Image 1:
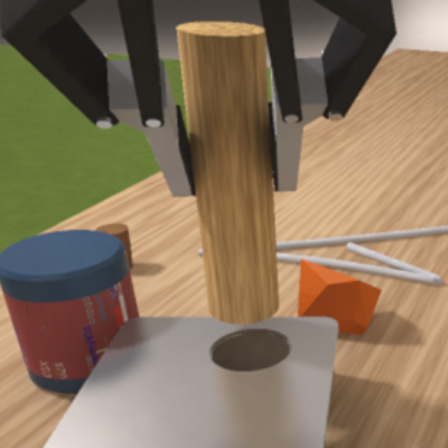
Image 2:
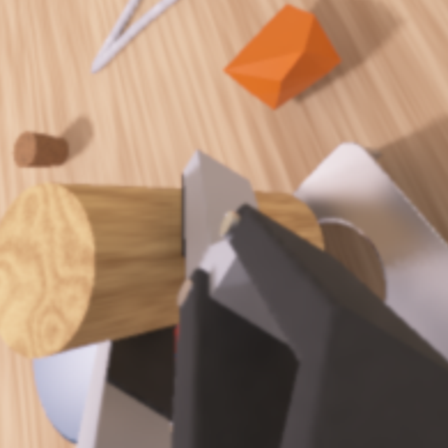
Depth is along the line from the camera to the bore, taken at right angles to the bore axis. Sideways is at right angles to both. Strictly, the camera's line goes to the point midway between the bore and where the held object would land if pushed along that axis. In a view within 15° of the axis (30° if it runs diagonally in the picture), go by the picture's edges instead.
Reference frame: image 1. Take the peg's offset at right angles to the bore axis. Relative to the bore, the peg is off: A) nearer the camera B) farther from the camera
B
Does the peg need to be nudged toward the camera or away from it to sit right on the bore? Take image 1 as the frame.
Toward it
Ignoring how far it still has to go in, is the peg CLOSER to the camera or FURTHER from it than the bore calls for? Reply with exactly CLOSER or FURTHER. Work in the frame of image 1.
FURTHER
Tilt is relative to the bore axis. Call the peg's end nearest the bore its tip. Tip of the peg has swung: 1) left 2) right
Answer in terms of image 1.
1
